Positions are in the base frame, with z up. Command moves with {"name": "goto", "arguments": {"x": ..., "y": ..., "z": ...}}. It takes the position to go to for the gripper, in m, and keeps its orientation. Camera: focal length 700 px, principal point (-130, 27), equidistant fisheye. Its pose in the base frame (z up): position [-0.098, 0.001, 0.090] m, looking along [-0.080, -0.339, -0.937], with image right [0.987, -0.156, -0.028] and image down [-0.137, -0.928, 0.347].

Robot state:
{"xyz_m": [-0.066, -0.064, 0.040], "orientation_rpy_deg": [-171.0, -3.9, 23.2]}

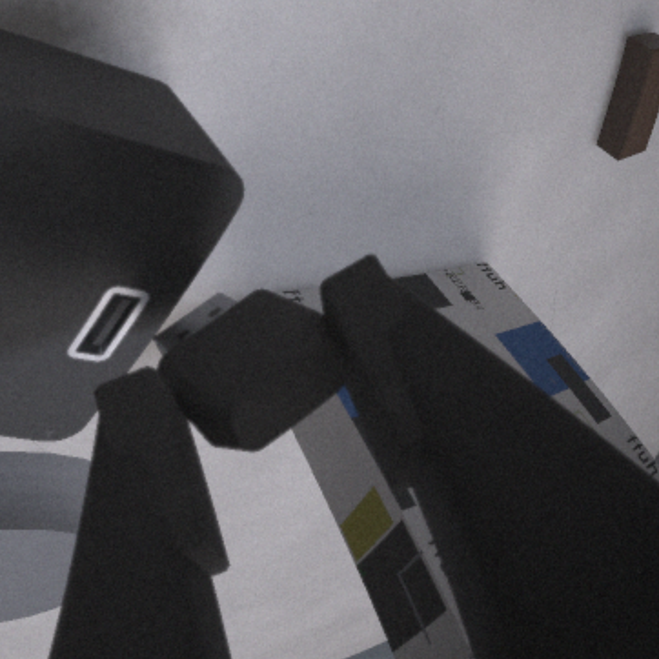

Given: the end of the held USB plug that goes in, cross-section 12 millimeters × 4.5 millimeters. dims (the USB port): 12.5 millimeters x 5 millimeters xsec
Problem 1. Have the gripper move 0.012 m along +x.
{"name": "goto", "arguments": {"x": -0.054, "y": -0.064, "z": 0.040}}
